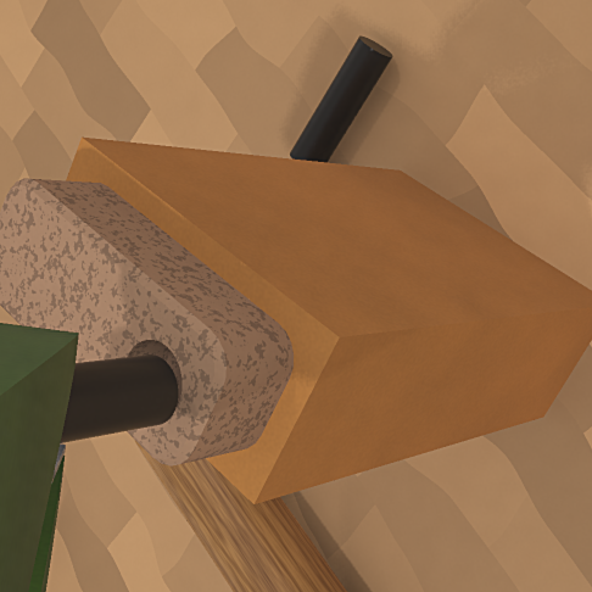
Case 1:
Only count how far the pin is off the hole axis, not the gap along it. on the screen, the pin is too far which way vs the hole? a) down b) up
a
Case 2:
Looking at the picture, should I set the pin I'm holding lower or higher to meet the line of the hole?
higher
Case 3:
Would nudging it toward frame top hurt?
No
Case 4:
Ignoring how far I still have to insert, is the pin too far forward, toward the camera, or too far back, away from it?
It's too far forward.
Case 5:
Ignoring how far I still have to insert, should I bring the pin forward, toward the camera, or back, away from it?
I should bring it back.
